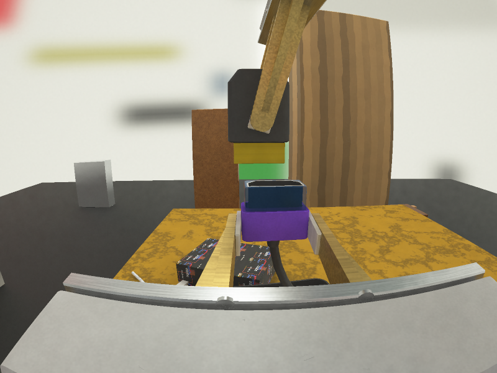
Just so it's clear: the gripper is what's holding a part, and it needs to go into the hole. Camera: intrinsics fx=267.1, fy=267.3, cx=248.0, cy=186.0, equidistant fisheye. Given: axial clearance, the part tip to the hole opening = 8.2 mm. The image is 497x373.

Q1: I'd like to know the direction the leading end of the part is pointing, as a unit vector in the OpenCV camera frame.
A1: [0.01, 0.97, 0.23]
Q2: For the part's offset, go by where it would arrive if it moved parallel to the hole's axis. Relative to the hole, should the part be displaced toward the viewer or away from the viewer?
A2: Toward the viewer
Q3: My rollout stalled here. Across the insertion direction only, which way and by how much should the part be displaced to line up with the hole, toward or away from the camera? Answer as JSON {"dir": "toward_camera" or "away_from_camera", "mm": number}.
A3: {"dir": "toward_camera", "mm": 8.4}
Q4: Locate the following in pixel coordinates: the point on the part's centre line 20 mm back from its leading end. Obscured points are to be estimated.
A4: (258, 119)
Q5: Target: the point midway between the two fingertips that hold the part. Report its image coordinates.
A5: (256, 130)
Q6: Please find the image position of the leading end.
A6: (258, 162)
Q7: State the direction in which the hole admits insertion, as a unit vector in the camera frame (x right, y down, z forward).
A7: [0.01, 0.97, 0.23]
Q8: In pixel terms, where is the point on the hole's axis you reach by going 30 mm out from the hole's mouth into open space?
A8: (275, 114)
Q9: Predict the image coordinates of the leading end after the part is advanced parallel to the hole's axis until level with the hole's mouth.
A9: (258, 179)
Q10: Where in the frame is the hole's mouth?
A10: (274, 183)
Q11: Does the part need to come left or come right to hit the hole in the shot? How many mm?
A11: Right, 7.4 mm
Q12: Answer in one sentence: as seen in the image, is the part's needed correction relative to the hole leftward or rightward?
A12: Its needed correction is rightward.
